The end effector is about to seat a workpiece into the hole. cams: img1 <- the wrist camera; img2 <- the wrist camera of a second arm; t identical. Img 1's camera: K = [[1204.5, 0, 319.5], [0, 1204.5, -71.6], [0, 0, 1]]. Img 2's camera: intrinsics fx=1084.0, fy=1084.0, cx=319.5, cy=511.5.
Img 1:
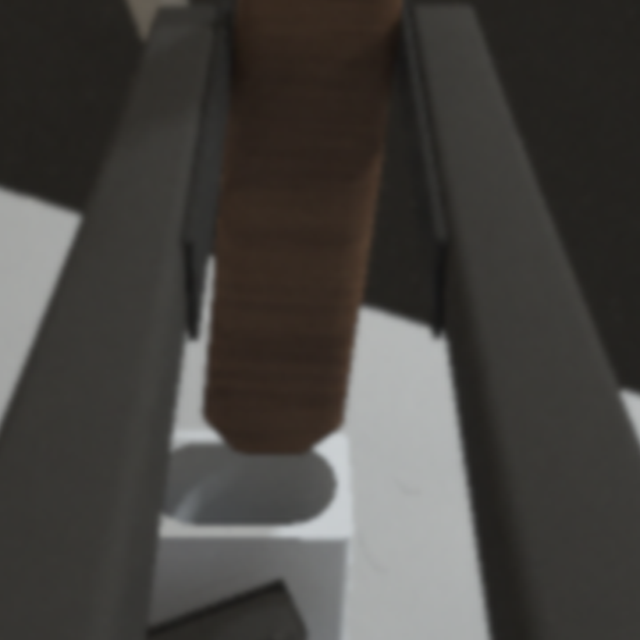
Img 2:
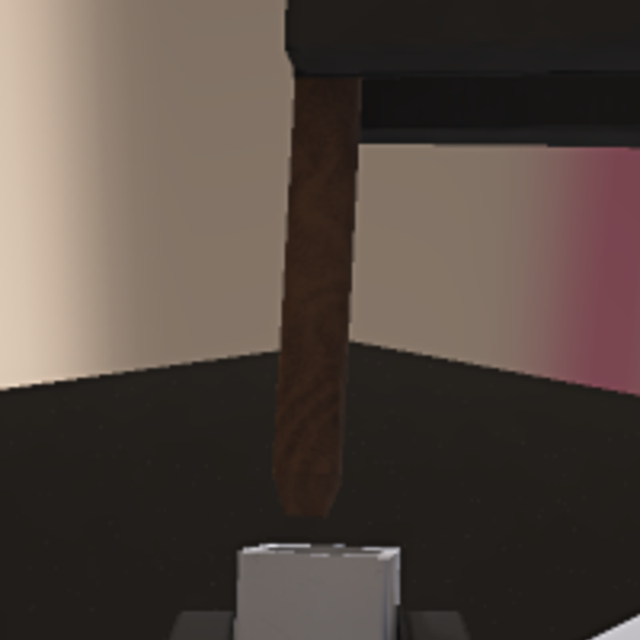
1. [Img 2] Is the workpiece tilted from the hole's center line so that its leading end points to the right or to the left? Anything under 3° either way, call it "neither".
neither
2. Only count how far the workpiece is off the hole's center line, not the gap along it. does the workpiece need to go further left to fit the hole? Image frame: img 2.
no
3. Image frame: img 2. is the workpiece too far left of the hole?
yes
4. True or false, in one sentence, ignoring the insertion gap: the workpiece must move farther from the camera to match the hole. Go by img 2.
False, it must not move farther from the camera.
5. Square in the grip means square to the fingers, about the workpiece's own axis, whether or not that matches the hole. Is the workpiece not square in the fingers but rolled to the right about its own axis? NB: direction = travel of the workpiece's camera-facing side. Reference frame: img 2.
Yes
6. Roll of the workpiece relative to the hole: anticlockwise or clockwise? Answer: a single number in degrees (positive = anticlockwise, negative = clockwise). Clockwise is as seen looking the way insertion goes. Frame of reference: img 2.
2
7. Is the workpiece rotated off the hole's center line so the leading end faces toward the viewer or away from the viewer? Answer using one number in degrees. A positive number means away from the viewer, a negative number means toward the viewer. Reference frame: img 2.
-4
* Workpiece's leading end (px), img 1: (270, 441)
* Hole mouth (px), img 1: (243, 482)
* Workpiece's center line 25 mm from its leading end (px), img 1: (291, 255)
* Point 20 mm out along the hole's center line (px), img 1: (246, 336)
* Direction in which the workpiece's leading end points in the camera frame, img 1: [-0.10, 0.92, 0.38]
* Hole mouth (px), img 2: (326, 549)
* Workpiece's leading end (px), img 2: (306, 516)
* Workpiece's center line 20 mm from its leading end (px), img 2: (316, 329)
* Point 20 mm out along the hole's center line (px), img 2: (334, 355)
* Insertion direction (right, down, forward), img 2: [-0.04, 1.00, 0.01]
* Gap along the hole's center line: 3.3 mm
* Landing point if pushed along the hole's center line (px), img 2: (304, 547)
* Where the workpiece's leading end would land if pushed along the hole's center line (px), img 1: (269, 463)
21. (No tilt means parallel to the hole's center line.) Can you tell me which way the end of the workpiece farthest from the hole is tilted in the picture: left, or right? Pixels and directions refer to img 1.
Right
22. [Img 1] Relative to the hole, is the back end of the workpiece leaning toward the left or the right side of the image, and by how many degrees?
Toward the right side, 4 degrees
